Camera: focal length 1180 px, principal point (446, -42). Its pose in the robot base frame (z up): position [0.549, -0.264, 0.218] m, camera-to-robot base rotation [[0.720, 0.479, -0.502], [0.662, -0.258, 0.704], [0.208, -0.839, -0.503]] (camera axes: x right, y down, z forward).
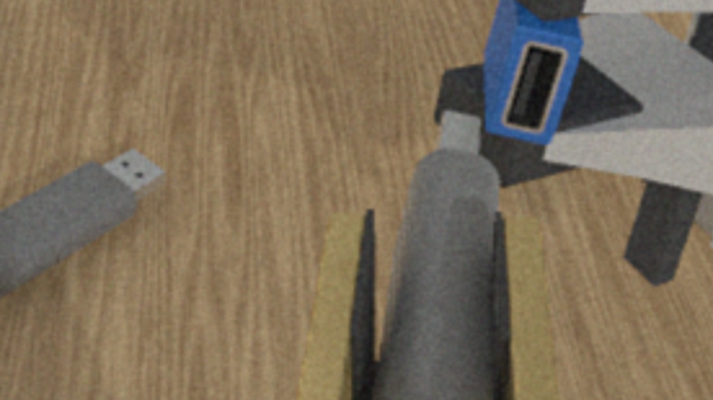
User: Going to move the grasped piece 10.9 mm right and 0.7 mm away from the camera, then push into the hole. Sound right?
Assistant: Not yet. Swing the grasped piece's tail end 2 degrees right and 3 degrees toward the camera, pivoting on its tip. Then make that move, and slide it straight in.
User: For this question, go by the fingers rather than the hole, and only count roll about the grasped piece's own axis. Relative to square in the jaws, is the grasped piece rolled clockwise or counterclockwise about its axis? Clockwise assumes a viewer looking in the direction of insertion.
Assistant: clockwise
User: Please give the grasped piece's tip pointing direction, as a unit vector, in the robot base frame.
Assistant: [-0.62, 0.78, -0.09]
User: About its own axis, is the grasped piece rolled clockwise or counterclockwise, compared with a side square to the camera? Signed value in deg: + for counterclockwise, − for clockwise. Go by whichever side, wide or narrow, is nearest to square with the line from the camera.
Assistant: -8
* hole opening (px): (534, 88)
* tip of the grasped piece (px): (451, 153)
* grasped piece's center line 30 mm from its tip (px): (436, 326)
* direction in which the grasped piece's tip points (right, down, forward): [0.06, -0.43, 0.90]
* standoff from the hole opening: 17.1 mm
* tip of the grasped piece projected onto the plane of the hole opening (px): (453, 86)
